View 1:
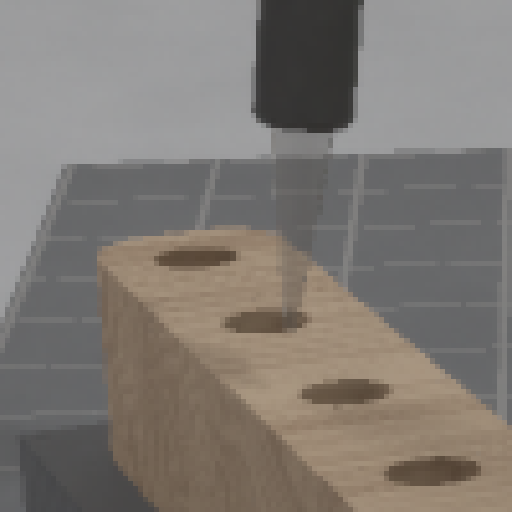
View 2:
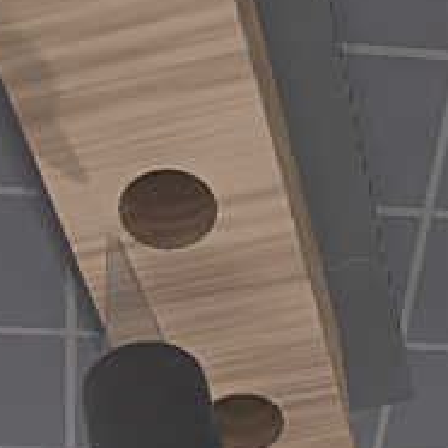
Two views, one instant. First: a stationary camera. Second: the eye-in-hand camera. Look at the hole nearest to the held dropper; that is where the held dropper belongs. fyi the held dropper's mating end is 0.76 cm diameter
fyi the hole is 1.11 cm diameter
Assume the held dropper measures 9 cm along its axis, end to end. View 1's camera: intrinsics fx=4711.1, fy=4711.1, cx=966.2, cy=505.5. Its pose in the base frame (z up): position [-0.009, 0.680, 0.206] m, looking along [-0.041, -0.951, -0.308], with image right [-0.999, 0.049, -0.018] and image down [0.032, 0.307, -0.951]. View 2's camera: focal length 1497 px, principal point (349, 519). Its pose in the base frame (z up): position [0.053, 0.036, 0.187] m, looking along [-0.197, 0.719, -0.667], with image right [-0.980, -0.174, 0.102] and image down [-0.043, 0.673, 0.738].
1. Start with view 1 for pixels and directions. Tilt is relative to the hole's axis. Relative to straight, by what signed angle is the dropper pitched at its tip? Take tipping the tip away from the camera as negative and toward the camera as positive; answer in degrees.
+3°
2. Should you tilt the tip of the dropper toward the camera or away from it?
away
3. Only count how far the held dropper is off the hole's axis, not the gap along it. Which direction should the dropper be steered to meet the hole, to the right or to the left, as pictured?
It should be steered to the right.
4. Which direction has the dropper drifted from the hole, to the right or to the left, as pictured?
It has drifted to the left.
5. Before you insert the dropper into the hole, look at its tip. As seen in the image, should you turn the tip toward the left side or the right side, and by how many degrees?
The right side, 7 degrees
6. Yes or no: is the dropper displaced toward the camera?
No
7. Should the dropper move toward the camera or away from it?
toward
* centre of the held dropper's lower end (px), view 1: (290, 329)
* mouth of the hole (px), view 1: (345, 392)
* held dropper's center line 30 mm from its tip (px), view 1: (305, 80)
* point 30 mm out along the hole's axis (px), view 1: (330, 147)
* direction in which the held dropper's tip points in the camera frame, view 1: [-0.09, 0.97, 0.23]
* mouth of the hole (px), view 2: (168, 210)
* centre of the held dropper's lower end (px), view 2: (113, 241)
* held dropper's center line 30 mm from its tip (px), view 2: (150, 419)
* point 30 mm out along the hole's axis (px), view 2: (174, 391)
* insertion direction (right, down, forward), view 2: [-0.10, -0.74, 0.67]
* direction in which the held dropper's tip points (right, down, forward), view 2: [-0.23, -0.69, 0.69]
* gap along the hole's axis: 8 mm
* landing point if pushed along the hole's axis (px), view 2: (113, 199)
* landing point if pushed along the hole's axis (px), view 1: (294, 391)
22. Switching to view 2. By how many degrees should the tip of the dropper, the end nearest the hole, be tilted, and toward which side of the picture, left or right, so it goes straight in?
7° to the right
